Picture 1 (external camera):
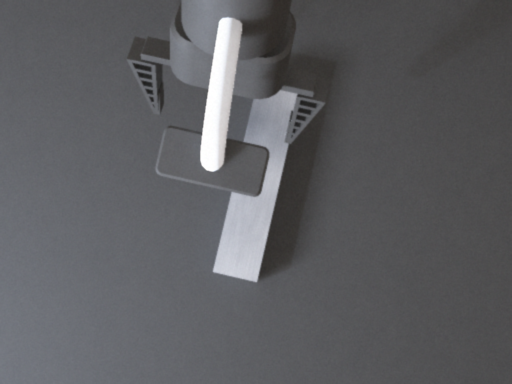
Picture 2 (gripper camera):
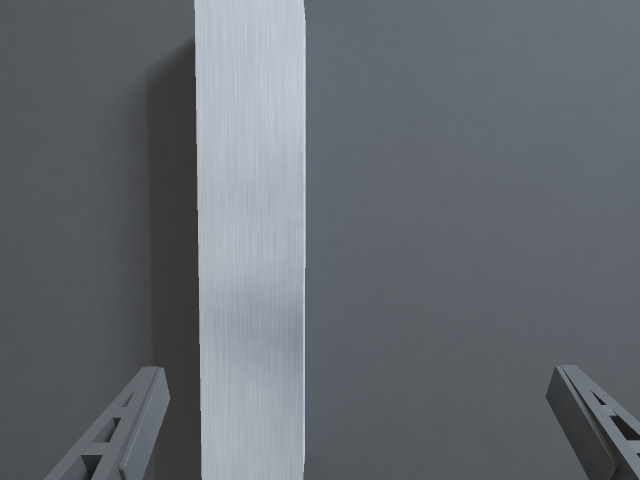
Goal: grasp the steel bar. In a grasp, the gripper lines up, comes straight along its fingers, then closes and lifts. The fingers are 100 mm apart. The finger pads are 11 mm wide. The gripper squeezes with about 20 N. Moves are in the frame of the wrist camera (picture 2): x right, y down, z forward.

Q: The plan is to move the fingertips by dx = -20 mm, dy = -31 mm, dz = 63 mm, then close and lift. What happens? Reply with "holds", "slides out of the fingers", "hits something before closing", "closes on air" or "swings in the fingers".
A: holds
